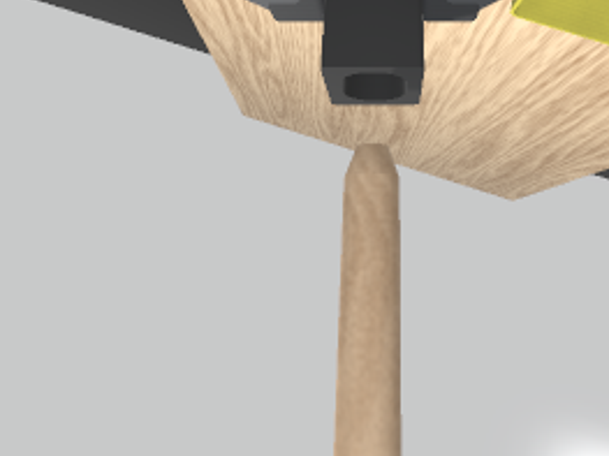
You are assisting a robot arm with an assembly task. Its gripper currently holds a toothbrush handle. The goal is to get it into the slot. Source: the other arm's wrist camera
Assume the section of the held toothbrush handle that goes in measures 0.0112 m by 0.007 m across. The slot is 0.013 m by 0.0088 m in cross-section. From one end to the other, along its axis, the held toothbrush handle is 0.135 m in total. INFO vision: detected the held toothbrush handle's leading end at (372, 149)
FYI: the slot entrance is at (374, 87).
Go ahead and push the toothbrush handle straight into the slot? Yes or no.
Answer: Yes. It's lined up and straight, so slide it straight in.
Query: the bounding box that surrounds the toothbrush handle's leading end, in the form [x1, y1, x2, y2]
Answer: [356, 143, 388, 154]
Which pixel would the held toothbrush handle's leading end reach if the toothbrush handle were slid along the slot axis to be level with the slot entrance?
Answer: (373, 87)
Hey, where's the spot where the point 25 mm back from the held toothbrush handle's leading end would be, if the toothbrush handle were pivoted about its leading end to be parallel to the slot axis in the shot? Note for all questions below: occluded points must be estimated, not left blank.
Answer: (369, 380)
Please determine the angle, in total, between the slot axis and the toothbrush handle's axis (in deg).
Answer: 0 degrees
